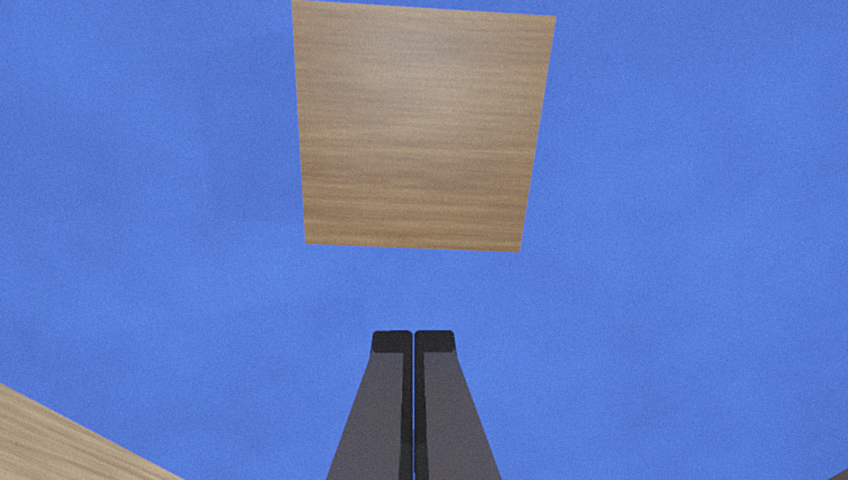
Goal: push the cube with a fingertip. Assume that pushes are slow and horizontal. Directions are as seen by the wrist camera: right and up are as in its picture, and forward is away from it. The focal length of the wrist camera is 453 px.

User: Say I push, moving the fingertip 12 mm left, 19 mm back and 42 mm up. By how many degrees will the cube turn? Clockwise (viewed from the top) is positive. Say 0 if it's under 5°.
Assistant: 9

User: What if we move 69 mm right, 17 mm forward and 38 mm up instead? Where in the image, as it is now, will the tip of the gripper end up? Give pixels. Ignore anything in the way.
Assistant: (642, 218)

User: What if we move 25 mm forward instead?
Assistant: (415, 336)

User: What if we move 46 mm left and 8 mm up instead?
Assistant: (240, 326)

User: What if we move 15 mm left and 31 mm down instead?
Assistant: (356, 475)
